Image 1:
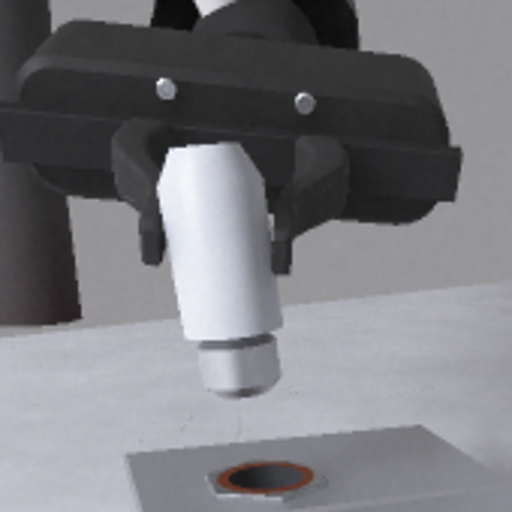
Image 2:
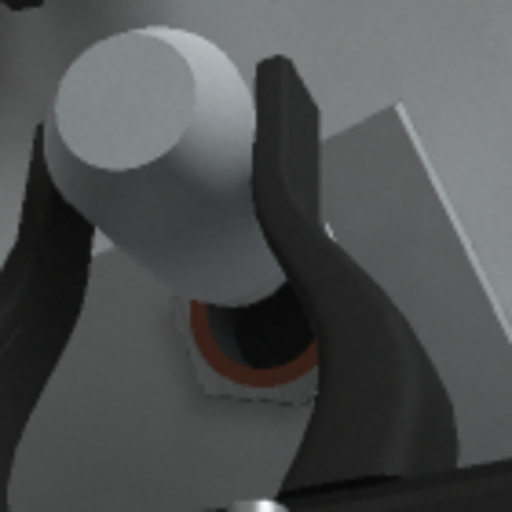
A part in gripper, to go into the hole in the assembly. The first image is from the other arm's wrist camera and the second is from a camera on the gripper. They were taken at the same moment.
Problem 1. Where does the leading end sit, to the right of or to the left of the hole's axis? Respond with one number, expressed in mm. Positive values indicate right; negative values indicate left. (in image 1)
-3.8
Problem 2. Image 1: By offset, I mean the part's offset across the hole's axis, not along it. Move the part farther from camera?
Yes
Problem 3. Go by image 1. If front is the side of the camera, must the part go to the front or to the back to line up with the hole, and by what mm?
To the back, 3.1 mm.
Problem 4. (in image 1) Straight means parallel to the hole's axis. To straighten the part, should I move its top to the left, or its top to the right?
Top to the right
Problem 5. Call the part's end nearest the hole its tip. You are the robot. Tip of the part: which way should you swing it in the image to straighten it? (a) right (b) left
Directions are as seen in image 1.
b
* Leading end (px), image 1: (244, 391)
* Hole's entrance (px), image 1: (265, 477)
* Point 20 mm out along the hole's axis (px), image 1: (261, 396)
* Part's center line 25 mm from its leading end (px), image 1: (226, 280)
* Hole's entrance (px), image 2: (265, 308)
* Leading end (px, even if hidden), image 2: (239, 245)
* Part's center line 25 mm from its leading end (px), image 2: (192, 186)
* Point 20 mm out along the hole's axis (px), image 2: (221, 278)
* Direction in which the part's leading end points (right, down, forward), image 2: [0.19, 0.36, 0.91]
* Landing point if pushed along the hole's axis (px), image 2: (285, 282)
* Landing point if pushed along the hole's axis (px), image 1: (250, 481)
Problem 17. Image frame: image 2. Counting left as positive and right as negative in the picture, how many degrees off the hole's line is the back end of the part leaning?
-5°
